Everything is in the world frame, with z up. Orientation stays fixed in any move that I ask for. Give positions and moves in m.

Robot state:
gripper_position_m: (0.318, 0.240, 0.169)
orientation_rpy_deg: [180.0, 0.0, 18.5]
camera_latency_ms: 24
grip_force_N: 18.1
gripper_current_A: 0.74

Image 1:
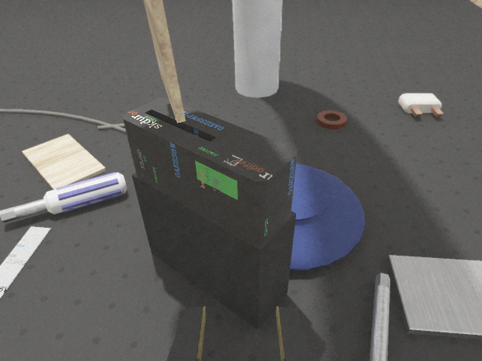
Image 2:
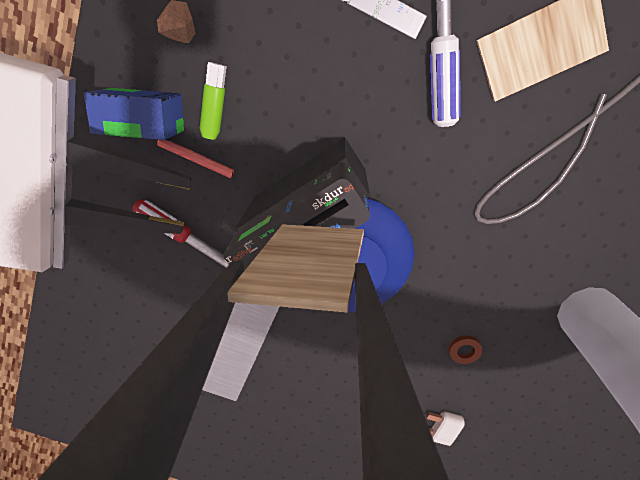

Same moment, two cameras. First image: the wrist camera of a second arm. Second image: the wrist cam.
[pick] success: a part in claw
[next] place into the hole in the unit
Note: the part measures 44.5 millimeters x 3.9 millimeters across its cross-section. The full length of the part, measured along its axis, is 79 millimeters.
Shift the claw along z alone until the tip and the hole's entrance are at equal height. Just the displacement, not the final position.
(0.000, 0.000, -0.013)
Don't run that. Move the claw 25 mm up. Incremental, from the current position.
(0.000, 0.000, 0.025)
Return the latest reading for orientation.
[180.0, 0.0, 18.5]
